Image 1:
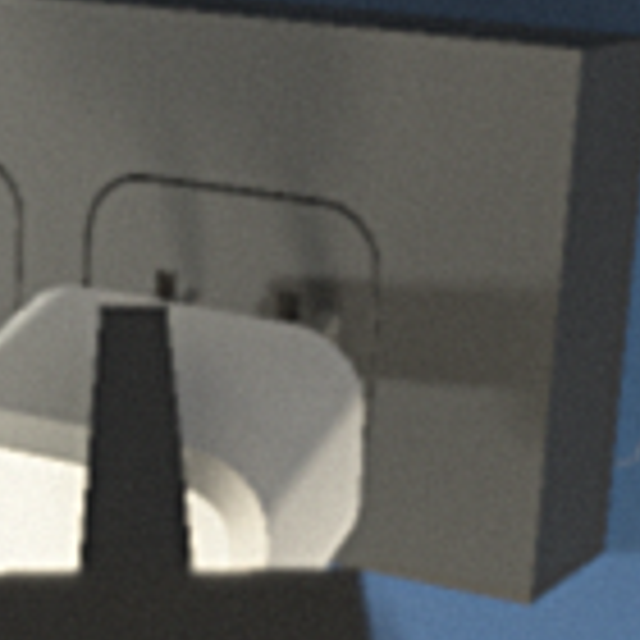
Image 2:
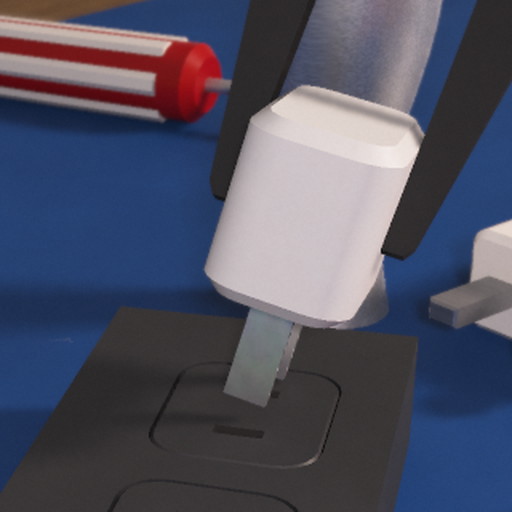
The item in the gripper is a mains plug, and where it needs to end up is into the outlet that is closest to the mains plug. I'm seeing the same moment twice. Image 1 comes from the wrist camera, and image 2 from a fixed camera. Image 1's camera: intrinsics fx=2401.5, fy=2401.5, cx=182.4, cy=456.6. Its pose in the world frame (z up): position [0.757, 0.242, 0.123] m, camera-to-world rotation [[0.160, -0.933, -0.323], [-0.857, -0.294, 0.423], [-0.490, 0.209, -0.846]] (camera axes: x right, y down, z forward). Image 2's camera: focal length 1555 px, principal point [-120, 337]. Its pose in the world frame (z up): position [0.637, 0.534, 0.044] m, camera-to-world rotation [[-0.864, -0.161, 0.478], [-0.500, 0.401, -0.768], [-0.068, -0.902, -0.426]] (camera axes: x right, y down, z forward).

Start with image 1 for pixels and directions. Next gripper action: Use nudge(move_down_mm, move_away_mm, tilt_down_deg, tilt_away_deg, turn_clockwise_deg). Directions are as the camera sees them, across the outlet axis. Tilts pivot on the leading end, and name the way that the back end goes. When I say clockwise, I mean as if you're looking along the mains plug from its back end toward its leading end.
nudge(-2.2, 4.4, -15, 0, -4)
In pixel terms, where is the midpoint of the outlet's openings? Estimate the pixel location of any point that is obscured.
[224, 319]
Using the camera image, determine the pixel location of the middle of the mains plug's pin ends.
[263, 331]
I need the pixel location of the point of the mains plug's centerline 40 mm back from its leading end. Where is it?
[79, 544]
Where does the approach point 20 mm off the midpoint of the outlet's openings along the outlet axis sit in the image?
[112, 356]
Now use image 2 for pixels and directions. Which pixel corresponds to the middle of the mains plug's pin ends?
[254, 386]
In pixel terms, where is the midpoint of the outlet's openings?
[246, 411]
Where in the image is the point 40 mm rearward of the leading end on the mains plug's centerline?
[339, 133]
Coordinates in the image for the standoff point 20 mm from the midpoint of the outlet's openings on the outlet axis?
[251, 287]
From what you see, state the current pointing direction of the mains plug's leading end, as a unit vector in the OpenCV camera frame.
[-0.20, 0.89, 0.40]
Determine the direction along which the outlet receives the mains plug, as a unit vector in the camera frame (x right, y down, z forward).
[0.07, 0.90, 0.43]
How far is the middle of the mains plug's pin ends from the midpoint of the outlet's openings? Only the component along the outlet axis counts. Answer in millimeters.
1.7 mm
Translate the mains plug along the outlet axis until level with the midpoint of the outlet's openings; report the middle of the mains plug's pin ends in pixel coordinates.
[253, 396]
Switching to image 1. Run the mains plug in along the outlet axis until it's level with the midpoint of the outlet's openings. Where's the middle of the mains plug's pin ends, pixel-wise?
[272, 328]
